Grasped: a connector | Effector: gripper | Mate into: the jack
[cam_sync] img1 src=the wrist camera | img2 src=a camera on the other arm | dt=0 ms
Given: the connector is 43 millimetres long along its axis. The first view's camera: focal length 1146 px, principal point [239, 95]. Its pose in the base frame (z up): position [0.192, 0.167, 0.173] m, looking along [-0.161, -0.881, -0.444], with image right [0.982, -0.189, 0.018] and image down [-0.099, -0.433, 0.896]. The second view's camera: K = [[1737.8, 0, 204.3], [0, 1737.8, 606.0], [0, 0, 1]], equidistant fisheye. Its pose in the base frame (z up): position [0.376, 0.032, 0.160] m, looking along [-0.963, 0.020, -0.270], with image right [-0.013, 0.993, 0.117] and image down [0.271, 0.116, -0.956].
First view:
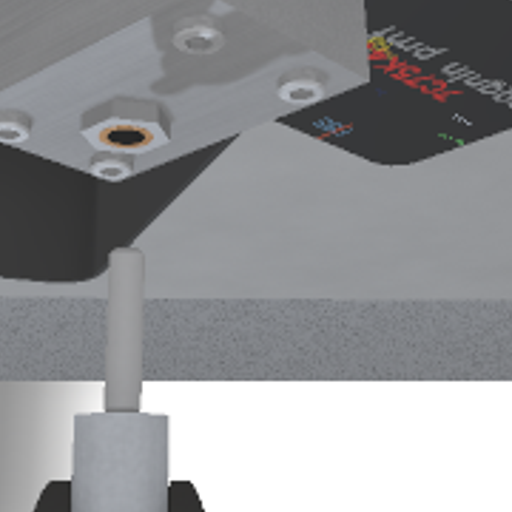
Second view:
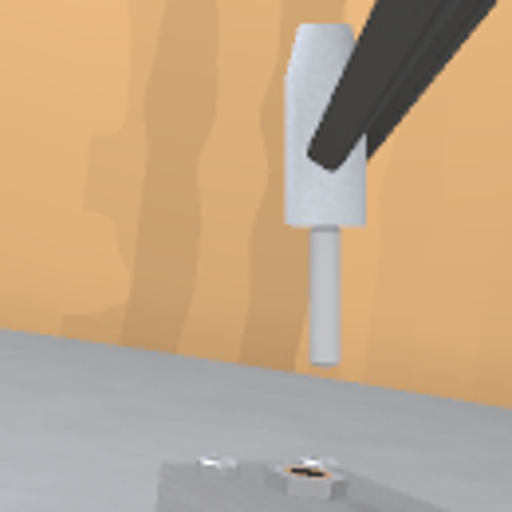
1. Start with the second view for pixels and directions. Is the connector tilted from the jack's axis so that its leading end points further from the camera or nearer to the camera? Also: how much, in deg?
nearer, 2°
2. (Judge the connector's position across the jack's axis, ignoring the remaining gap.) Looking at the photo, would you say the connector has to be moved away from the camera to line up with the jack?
Yes
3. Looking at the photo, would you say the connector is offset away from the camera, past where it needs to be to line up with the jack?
No
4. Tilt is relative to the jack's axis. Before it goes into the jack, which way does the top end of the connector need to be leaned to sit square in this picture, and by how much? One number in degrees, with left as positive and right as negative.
-7°
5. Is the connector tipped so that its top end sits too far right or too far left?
left
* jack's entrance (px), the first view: [126, 136]
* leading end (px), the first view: [127, 249]
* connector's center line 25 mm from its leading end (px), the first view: [120, 484]
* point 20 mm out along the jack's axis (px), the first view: [121, 301]
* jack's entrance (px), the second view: [307, 472]
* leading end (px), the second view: [325, 366]
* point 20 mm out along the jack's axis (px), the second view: [327, 320]
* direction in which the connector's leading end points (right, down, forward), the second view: [0.01, 0.97, 0.23]
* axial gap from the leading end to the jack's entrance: 14.1 mm
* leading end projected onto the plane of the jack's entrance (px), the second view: [311, 474]
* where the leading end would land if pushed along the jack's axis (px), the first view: [130, 134]
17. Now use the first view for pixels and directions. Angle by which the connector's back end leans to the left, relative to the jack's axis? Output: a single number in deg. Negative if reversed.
0
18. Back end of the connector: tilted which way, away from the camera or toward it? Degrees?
Away from the camera, 7°
